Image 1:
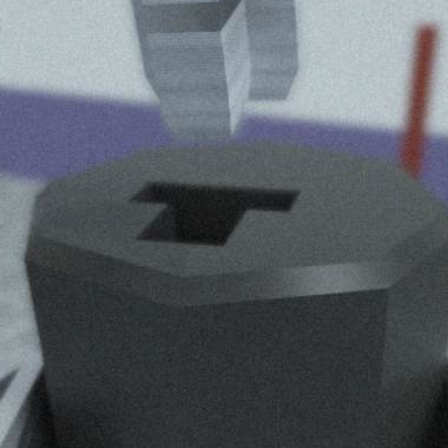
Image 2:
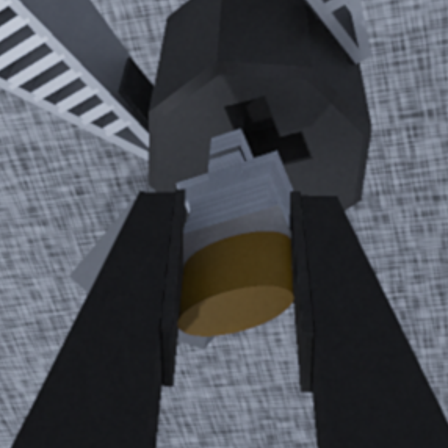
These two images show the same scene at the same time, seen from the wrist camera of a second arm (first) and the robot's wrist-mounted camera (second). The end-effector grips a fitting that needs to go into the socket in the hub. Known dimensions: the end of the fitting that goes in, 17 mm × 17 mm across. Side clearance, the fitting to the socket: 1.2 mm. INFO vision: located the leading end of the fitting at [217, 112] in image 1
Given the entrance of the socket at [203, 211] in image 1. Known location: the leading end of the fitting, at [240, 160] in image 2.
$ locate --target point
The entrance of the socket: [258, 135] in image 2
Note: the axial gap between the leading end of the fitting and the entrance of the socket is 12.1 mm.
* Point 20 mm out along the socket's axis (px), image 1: [193, 26]
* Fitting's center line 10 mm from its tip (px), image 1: [204, 10]
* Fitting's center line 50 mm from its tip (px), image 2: [235, 304]
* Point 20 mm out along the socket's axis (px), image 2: [258, 191]
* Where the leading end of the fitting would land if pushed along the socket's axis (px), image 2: [241, 127]
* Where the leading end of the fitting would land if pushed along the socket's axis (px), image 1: [221, 222]
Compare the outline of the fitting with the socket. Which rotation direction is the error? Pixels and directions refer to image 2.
Counterclockwise
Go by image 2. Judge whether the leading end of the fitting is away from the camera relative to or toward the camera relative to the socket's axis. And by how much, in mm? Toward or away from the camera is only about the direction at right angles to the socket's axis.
Toward, 2 mm
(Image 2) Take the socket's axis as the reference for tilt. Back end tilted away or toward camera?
toward
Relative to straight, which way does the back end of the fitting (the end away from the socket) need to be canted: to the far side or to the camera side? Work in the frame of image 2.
Far side
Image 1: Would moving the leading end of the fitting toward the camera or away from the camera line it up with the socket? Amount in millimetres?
Away, 4 mm
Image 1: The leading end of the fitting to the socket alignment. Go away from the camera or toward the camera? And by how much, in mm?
Away, 4 mm
